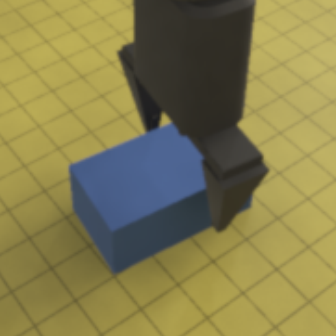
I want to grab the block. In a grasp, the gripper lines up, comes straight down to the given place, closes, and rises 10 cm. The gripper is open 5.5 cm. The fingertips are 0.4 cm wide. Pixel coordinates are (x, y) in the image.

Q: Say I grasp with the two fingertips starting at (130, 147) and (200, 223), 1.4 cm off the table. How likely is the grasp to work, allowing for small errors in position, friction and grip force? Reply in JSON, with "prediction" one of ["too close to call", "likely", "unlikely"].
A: {"prediction": "likely"}
